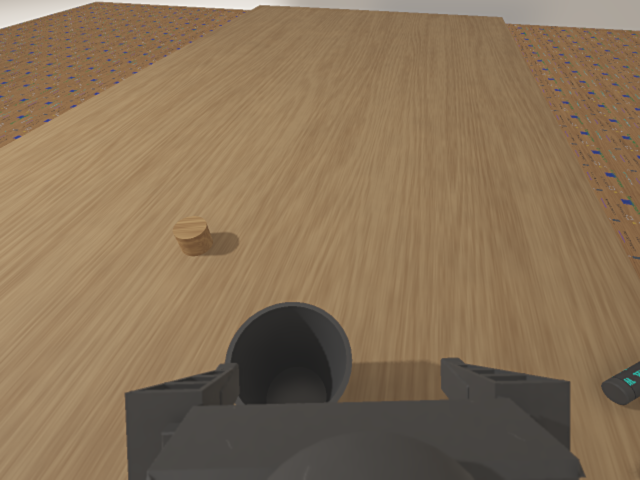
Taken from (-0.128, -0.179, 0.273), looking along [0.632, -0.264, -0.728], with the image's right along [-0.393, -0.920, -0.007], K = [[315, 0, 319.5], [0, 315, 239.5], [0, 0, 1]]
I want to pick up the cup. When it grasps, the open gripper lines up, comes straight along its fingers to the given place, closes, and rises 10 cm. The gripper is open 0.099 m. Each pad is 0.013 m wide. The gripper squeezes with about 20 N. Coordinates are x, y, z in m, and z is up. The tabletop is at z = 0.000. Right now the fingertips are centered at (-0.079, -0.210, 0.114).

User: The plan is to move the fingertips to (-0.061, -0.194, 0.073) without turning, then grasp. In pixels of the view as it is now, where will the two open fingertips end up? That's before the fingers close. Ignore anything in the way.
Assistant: (220, 386) and (383, 382)

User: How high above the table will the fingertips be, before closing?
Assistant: 0.073 m

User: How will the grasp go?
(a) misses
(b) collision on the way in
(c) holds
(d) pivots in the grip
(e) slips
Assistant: c

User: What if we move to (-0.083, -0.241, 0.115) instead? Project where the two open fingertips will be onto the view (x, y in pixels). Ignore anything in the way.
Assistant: (302, 361) and (498, 356)

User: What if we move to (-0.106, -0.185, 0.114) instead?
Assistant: (193, 466) and (433, 459)

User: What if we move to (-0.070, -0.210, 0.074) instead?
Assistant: (248, 389) and (413, 385)

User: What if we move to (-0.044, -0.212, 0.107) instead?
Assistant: (231, 324) and (401, 320)
